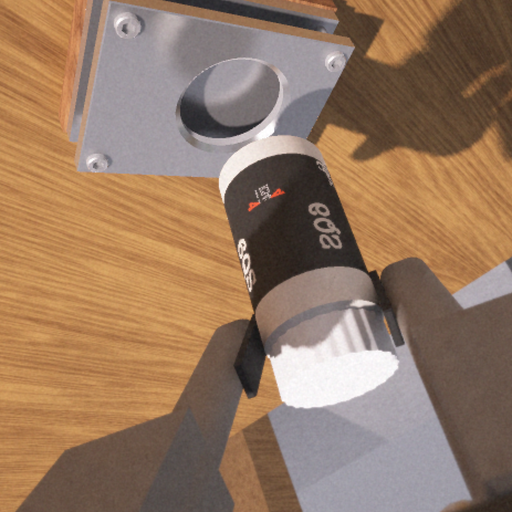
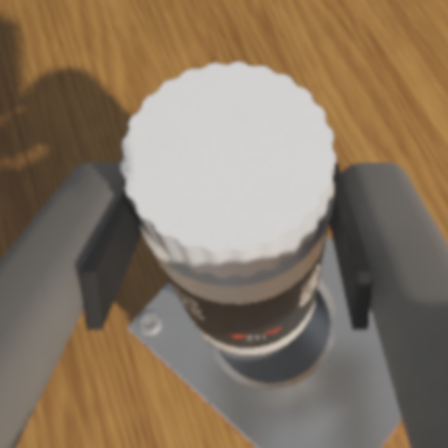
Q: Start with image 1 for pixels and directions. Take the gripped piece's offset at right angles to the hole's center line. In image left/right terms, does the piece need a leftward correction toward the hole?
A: Yes

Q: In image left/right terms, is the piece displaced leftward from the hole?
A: No

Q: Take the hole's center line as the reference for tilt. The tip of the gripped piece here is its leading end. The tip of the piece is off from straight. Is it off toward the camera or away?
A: away

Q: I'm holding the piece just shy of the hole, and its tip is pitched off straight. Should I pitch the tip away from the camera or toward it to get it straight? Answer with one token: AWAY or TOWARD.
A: TOWARD

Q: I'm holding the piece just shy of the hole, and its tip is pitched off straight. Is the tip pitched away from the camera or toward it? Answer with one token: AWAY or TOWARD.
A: AWAY

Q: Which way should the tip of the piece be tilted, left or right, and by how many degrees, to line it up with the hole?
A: Left, 4.2 degrees
